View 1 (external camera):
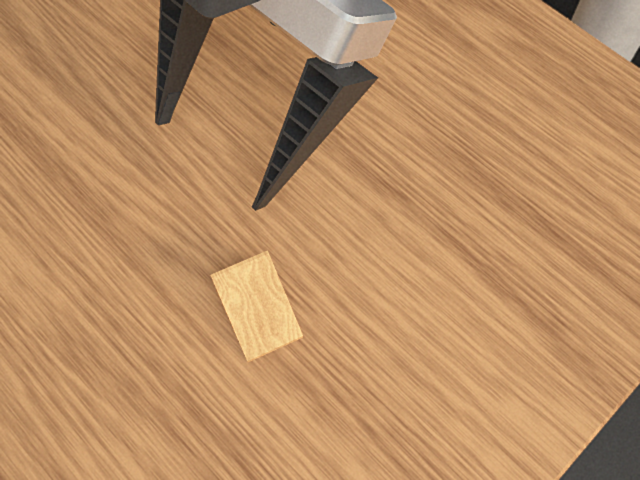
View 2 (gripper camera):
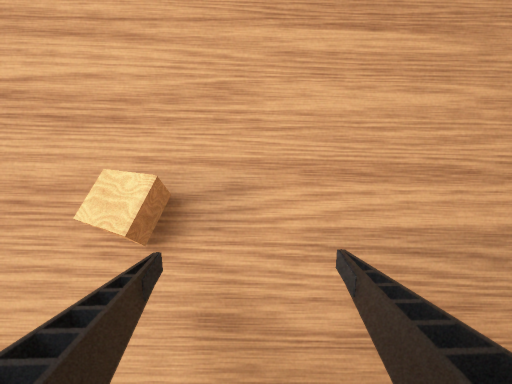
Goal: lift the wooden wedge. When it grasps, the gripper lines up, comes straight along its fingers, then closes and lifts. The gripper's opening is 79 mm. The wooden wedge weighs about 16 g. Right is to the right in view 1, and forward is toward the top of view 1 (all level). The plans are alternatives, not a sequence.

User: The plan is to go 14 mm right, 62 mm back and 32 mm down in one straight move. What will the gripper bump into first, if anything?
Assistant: The wooden wedge

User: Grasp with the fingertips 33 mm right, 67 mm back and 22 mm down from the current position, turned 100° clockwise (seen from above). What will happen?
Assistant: It's held firmly, and lifts cleanly.

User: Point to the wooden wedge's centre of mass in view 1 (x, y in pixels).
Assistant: (253, 299)

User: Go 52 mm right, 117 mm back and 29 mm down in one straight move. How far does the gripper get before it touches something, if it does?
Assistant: About 101 mm

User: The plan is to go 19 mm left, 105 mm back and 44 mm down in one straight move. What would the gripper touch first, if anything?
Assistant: The wooden wedge
